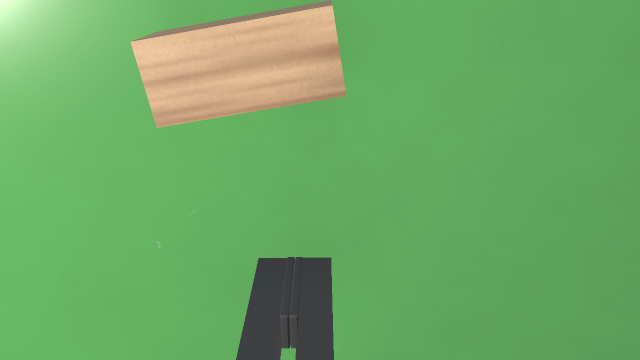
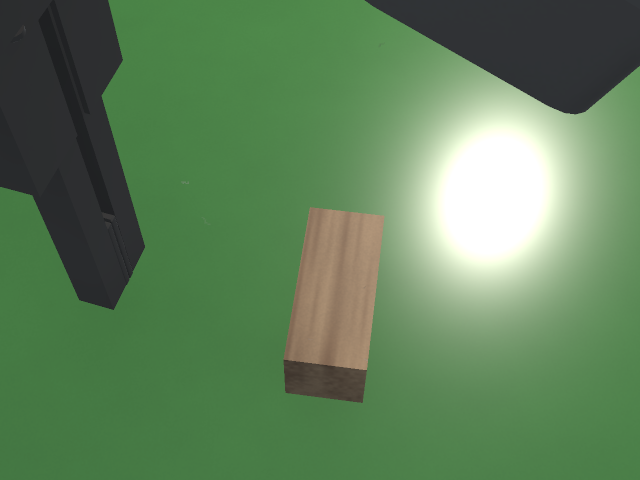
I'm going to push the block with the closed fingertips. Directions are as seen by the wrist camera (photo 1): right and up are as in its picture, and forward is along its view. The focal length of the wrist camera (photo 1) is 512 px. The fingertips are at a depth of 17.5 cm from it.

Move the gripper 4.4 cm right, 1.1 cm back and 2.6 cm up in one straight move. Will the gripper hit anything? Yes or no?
No

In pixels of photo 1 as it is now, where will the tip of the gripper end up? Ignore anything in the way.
(430, 195)

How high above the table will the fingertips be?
1.4 cm
